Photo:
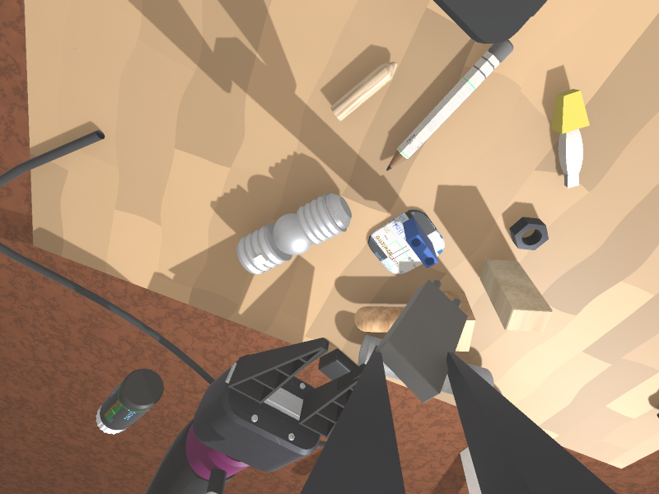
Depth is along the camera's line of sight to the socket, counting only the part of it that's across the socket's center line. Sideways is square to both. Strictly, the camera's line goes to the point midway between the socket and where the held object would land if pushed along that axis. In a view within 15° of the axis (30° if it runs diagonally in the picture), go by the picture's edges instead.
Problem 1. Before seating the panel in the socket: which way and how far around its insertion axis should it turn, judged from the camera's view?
clockwise 20°
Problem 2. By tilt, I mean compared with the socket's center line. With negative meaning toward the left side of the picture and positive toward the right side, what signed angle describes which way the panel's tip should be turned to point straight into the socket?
-20°
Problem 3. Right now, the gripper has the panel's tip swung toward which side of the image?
Right
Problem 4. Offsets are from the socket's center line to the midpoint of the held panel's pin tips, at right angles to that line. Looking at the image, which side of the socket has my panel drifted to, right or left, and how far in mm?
Right, 7 mm
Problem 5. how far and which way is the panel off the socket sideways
7 mm right
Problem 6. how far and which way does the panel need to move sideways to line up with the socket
7 mm left
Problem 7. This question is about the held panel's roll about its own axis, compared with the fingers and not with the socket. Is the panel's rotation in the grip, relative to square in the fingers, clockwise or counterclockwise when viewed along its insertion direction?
Clockwise
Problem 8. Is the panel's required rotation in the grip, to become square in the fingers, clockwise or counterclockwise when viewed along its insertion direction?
Counterclockwise
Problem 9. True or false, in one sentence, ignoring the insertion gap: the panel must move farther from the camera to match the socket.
False, it must not move farther from the camera.
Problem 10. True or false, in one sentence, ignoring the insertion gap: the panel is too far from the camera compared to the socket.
True, it is too far from the camera.
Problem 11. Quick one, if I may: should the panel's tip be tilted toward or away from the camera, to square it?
Toward
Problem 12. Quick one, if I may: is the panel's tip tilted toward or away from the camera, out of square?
Away
